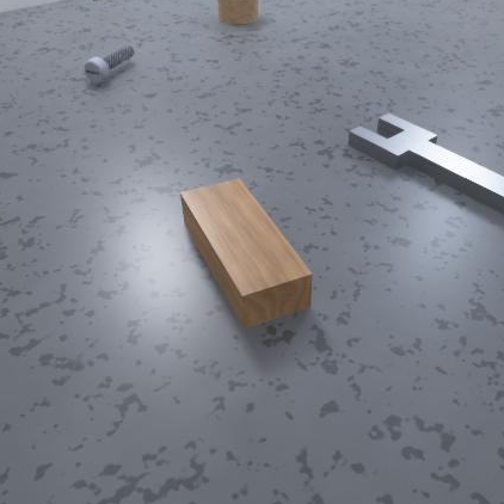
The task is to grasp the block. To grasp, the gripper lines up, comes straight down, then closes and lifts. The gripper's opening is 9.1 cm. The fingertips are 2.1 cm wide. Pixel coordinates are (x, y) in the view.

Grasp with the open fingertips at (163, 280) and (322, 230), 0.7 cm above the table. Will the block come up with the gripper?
Yes
